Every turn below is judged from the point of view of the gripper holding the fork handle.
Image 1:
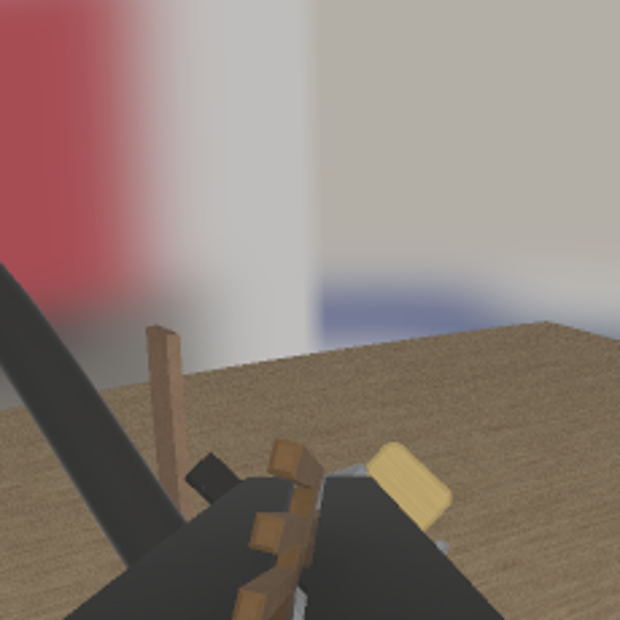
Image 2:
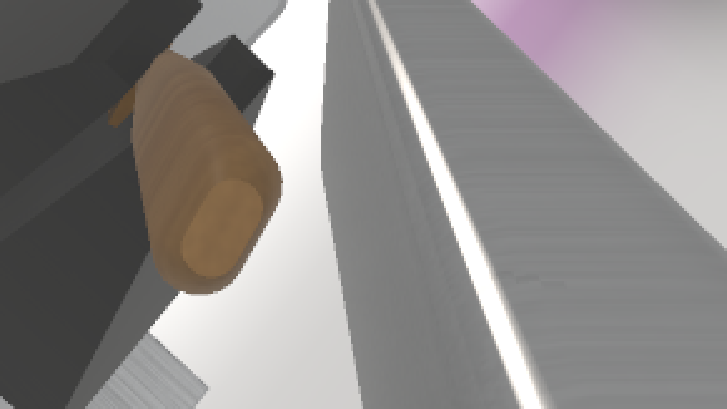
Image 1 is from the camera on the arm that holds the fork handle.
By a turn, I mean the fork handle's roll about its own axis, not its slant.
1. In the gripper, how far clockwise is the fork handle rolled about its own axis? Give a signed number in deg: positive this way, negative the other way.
14.0
